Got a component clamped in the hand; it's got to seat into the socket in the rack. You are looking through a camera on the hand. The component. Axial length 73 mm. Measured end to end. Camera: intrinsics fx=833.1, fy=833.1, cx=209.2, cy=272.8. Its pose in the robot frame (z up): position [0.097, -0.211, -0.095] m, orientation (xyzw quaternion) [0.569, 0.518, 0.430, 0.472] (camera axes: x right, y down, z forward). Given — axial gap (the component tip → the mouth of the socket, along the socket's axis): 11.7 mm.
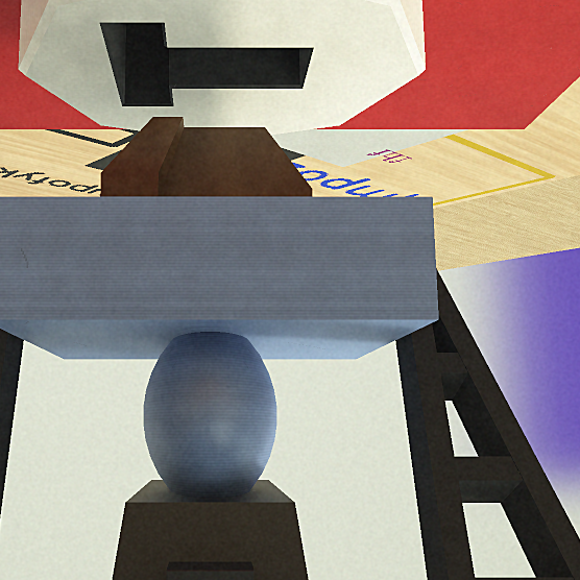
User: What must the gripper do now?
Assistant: It's lined up and straight, so slide it straight in.

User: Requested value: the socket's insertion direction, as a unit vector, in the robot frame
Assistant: [0.00, 0.00, -1.00]

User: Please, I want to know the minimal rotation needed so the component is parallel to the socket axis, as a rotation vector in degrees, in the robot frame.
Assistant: [0, 0, 0]
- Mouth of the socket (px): (210, 69)
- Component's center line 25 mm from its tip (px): (210, 287)
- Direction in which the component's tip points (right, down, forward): [0.00, -0.98, 0.18]
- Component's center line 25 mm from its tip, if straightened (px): (210, 287)
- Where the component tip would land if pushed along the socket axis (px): (210, 69)
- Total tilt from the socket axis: 0 deg
